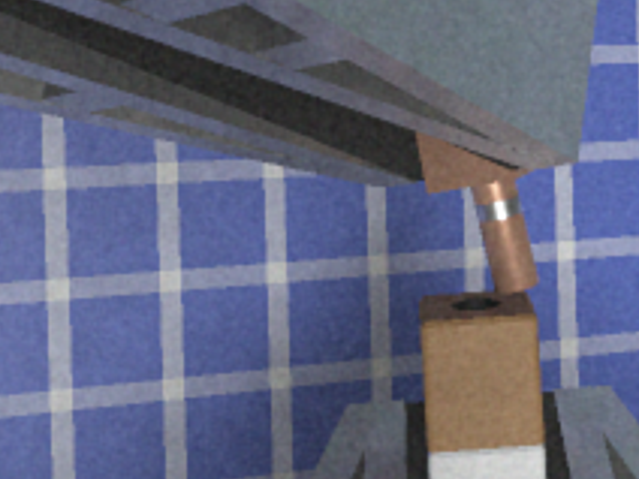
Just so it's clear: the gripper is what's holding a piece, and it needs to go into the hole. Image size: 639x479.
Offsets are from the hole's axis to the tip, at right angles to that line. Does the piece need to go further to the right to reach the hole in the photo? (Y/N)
N
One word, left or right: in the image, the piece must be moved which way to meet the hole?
left
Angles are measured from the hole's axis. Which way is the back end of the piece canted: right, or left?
It's canted left.
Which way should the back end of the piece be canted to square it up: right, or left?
It should be canted right.
